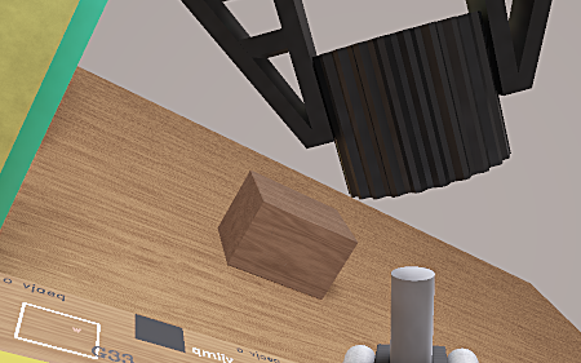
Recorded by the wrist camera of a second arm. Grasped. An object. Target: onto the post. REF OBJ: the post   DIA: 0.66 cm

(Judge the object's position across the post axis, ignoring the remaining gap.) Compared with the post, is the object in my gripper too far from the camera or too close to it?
It's too close to the camera.
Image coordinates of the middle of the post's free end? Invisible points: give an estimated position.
(412, 273)
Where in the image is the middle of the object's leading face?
(428, 172)
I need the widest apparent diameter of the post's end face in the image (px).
43
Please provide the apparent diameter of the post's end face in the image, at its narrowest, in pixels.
14
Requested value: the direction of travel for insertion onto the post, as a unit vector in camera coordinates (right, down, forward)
[-0.01, 0.97, 0.26]
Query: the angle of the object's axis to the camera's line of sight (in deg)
79.3
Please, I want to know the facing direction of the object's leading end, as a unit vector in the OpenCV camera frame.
[0.26, 0.93, 0.25]
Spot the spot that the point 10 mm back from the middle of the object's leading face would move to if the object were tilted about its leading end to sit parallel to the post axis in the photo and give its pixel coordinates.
(430, 98)
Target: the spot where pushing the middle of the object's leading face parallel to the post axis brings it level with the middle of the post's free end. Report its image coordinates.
(425, 283)
